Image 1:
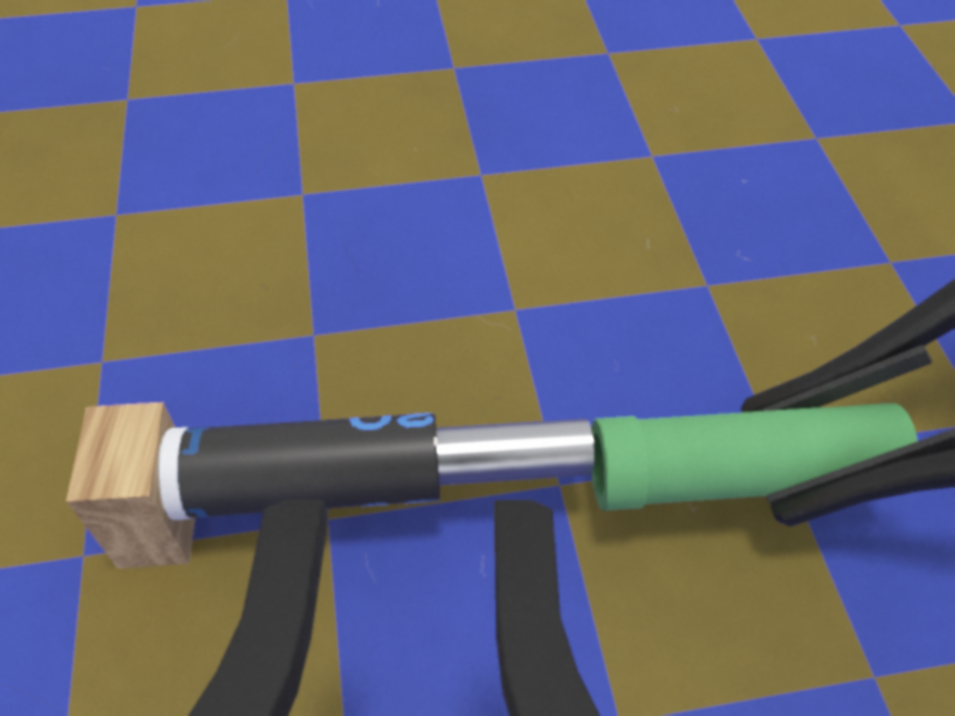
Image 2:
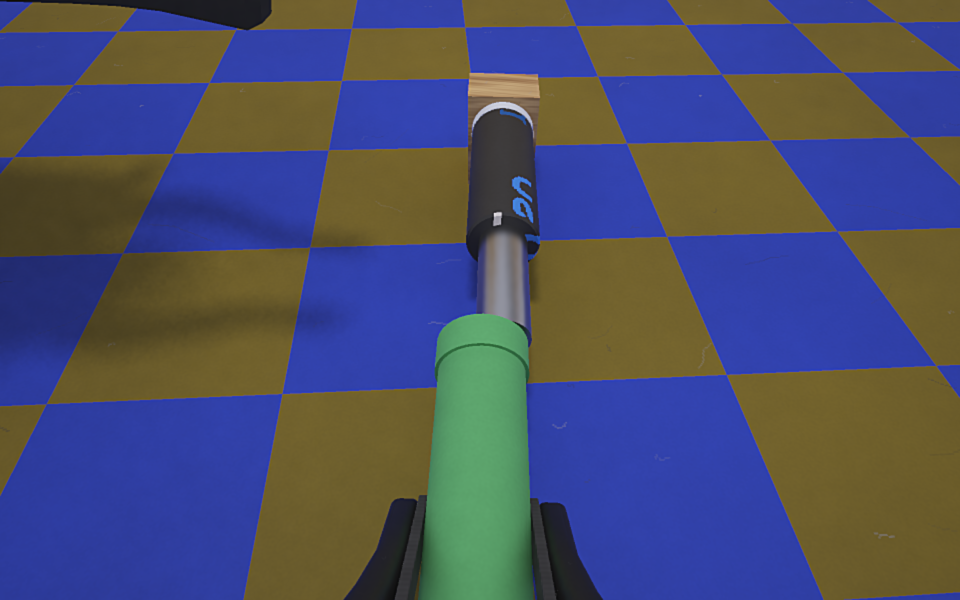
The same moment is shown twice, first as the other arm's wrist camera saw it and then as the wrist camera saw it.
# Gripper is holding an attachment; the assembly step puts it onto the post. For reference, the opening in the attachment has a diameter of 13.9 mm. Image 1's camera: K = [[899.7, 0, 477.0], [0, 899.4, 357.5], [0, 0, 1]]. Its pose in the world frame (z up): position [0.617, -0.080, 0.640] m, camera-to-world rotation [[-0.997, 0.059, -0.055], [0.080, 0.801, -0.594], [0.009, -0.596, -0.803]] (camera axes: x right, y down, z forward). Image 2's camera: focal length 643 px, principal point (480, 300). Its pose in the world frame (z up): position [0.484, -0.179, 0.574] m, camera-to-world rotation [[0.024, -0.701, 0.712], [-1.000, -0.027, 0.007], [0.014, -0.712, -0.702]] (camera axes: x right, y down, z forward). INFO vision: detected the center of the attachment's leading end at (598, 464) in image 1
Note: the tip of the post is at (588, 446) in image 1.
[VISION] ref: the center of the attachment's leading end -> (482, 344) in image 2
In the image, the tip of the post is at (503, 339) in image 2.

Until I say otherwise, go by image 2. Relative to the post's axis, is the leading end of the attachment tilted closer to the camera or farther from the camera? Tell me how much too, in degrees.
0°
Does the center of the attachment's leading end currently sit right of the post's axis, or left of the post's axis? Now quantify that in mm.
Left, 5 mm
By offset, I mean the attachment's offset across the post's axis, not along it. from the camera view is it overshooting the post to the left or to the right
to the left
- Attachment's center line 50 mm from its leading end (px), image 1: (816, 449)
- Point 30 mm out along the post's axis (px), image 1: (718, 438)
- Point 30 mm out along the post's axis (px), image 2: (504, 455)
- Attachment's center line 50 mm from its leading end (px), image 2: (476, 565)
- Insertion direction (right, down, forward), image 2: [0.02, -0.70, 0.71]
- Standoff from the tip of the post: 2 mm
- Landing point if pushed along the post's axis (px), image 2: (482, 339)
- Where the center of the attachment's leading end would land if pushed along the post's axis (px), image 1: (591, 464)
